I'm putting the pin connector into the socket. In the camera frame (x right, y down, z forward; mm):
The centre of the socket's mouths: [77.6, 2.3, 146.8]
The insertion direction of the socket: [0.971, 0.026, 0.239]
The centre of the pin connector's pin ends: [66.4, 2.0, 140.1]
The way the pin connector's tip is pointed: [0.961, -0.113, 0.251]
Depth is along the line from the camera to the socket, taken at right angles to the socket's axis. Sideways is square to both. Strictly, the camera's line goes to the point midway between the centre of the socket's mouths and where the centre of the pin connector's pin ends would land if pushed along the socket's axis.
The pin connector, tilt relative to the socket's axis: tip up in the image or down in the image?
up
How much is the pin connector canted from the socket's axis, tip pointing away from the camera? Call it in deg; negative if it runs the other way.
1
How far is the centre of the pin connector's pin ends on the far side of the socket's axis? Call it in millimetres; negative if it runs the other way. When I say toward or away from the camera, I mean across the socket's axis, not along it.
-4
